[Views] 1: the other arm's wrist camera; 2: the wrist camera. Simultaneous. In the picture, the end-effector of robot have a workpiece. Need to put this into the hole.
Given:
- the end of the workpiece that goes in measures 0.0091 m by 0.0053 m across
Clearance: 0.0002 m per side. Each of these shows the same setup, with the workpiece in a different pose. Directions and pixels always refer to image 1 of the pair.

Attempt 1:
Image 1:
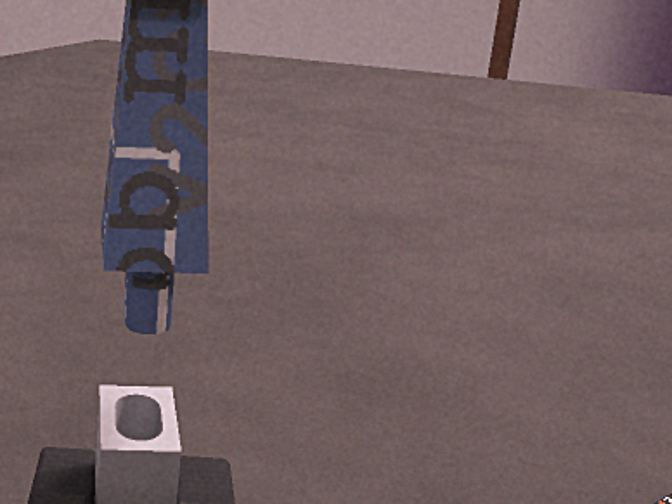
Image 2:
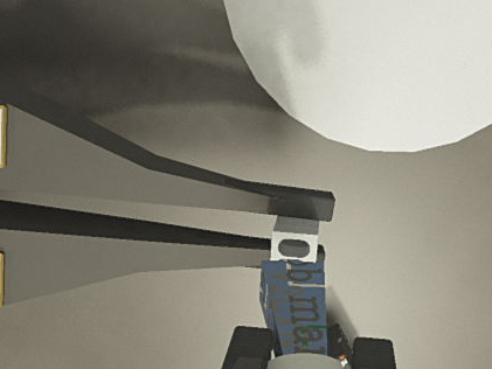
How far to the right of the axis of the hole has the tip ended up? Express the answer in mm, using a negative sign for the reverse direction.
0.1

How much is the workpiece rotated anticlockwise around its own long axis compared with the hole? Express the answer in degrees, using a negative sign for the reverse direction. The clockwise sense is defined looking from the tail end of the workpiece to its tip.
0

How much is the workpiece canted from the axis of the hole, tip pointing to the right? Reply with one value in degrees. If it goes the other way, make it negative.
1

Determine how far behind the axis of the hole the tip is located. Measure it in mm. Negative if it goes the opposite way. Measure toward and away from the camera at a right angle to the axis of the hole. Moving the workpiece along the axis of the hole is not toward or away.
-0.2

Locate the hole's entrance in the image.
(138, 416)

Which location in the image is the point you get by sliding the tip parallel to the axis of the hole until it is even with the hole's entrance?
(139, 417)

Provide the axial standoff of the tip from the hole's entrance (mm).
13.6 mm

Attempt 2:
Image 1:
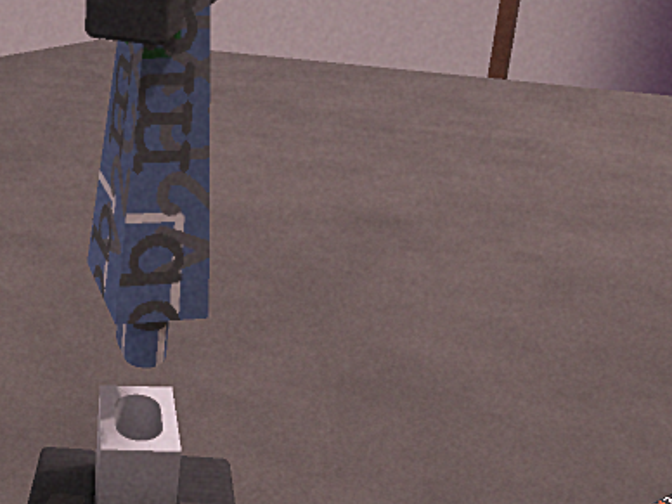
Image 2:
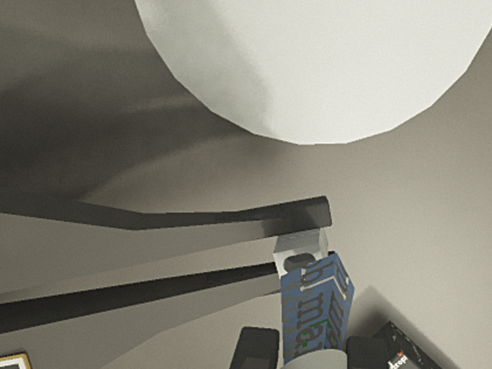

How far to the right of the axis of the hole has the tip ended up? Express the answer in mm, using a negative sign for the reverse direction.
-0.4

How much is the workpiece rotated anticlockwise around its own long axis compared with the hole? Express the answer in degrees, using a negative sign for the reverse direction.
12

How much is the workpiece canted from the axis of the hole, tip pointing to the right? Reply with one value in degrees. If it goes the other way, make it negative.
0

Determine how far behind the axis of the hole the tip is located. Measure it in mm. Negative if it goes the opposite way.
5.7

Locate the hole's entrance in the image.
(138, 416)

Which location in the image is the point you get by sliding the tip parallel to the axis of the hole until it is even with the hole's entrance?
(137, 390)

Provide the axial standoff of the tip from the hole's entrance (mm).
6.1 mm

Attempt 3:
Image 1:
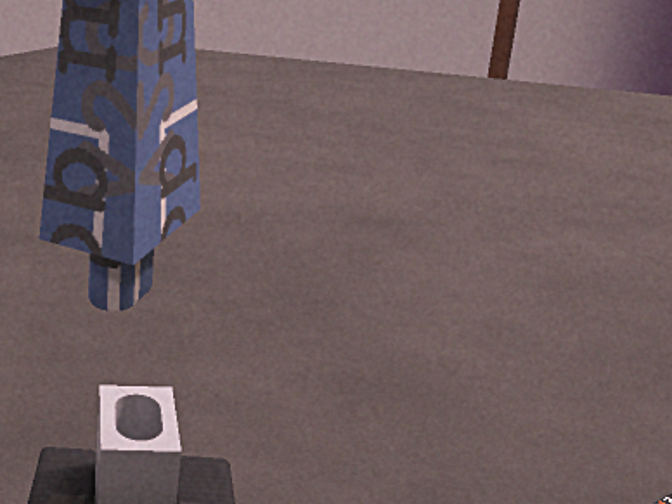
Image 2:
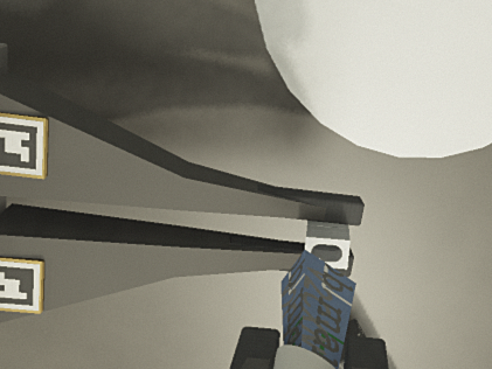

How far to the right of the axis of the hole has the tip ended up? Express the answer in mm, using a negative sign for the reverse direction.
-3.0

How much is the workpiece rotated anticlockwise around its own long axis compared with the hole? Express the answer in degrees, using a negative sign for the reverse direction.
-30

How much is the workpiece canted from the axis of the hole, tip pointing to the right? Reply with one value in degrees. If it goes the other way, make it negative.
1

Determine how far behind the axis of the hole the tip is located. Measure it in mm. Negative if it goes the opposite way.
-2.3

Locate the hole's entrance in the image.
(138, 416)

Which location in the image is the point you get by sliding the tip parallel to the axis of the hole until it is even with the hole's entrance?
(112, 426)

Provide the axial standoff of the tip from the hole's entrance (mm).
18.1 mm

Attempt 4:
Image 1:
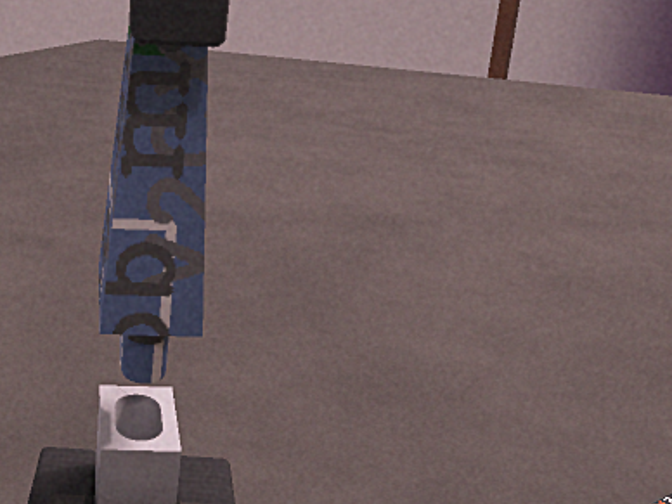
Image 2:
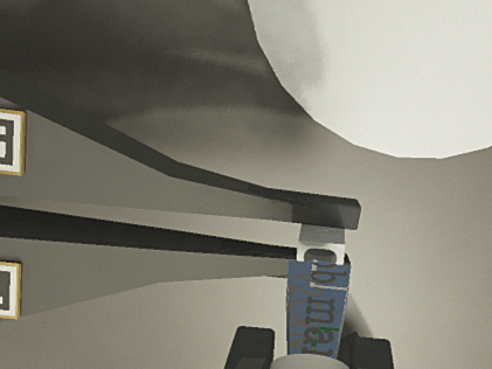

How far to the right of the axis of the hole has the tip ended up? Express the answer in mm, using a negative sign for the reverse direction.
0.0

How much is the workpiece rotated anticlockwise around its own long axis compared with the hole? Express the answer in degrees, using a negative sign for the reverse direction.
0

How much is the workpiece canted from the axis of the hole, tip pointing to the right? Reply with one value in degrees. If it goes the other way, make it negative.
0

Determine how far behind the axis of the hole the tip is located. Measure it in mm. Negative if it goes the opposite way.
0.0

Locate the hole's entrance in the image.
(138, 416)

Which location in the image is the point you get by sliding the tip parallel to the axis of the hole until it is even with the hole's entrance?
(138, 416)

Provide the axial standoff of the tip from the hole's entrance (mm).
7.6 mm
